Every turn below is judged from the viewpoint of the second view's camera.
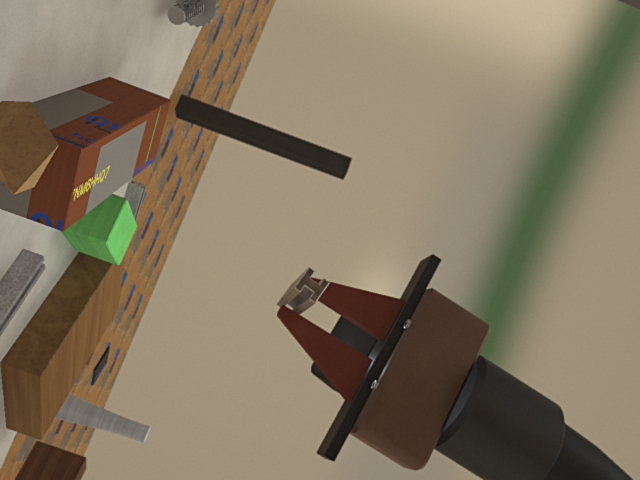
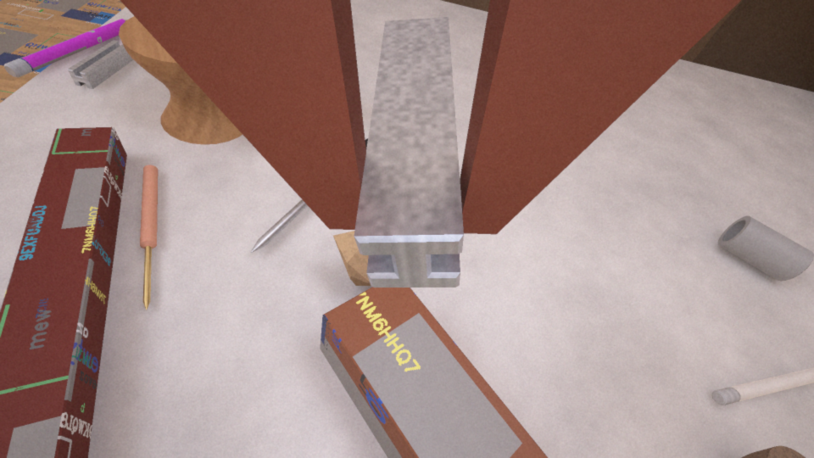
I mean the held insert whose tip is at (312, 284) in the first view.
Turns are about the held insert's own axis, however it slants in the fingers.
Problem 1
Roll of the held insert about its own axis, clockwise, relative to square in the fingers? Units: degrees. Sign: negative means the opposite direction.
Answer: -4.8
